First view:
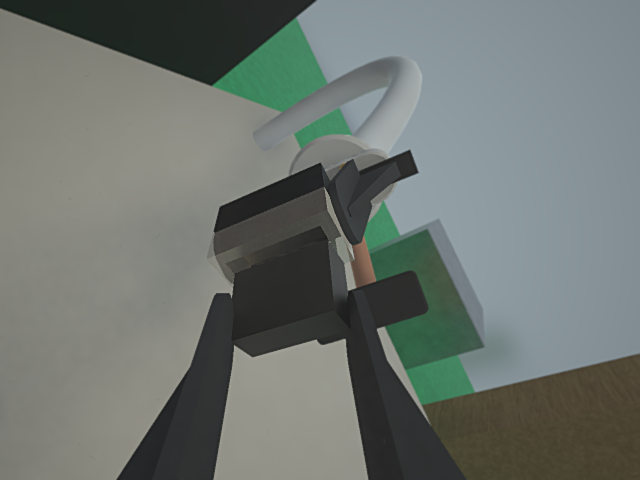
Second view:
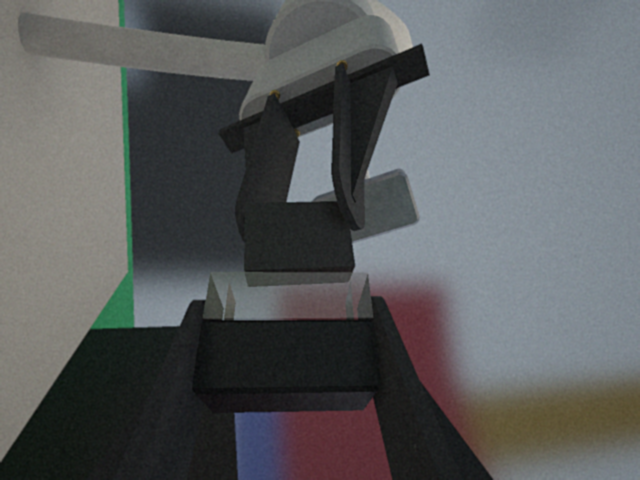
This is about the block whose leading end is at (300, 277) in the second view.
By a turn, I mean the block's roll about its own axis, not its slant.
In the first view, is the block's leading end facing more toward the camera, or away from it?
away
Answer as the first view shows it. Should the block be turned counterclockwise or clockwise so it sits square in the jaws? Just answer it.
clockwise
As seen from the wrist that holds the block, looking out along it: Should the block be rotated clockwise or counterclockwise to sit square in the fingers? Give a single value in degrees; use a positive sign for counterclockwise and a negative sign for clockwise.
-29
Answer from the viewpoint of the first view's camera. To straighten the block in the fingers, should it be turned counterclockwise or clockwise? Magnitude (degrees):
29° clockwise
